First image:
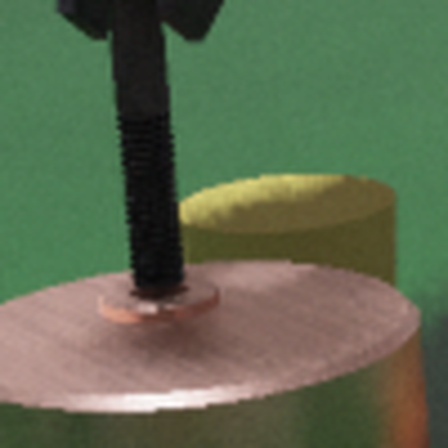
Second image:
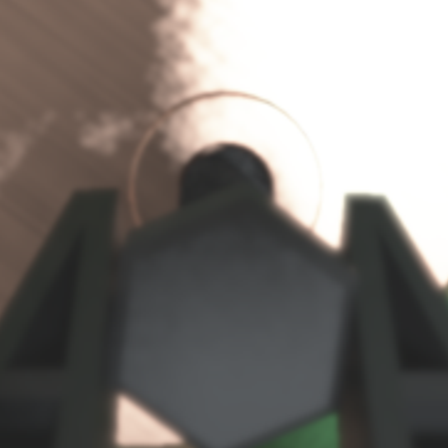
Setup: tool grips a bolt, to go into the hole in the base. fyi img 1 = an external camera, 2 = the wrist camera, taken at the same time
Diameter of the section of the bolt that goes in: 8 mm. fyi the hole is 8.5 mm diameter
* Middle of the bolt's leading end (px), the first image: (158, 281)
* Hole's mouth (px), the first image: (159, 291)
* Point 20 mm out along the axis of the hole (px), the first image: (146, 157)
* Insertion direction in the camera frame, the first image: [0.04, 0.96, 0.26]
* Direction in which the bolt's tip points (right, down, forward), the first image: [0.04, 0.96, 0.26]
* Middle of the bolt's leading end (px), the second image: (227, 192)
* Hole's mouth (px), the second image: (226, 189)
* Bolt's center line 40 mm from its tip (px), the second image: (230, 294)
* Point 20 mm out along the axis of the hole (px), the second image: (229, 229)
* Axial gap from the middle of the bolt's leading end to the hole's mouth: 1.4 mm
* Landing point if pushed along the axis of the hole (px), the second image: (226, 190)
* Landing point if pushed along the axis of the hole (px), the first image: (159, 291)
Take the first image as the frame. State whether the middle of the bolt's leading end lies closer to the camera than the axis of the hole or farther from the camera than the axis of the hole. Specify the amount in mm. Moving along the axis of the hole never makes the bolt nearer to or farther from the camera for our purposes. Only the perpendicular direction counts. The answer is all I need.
Farther, 0.1 mm
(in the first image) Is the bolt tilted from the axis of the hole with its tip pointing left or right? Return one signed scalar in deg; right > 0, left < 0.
0
